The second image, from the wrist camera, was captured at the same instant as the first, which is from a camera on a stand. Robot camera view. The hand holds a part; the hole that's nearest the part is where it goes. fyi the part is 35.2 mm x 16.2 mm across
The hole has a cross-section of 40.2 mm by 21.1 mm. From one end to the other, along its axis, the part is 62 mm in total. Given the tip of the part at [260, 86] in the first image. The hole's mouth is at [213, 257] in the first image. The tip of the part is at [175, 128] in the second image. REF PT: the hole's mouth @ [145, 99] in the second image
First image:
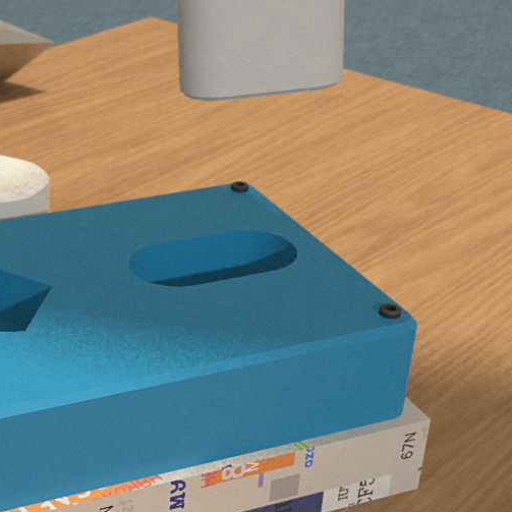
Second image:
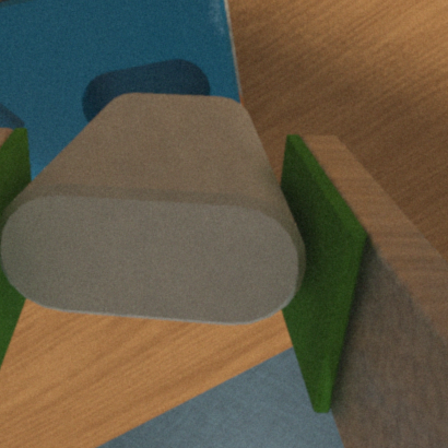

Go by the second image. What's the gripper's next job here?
Tilt the part's back end 3° to the right and 5° toward the bottom of the picture, pivoting on its tip. Turn it 13° anticlockwise, as seen from its back end. Shift the part 0.91 cm to the left and 0.39 cm toward the bottom of the picture. Then guide it straight in.
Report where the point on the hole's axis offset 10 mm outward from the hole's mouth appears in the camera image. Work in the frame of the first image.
[216, 217]
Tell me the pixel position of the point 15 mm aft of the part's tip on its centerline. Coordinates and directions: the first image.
[260, 17]
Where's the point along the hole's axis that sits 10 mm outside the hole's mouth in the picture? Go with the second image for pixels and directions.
[143, 108]
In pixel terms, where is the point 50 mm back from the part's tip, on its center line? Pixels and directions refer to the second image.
[155, 215]
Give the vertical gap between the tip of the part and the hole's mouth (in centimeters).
3.87 cm
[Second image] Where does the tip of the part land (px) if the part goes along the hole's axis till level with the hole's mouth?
[175, 87]
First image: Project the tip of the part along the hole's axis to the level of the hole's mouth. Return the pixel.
[247, 246]
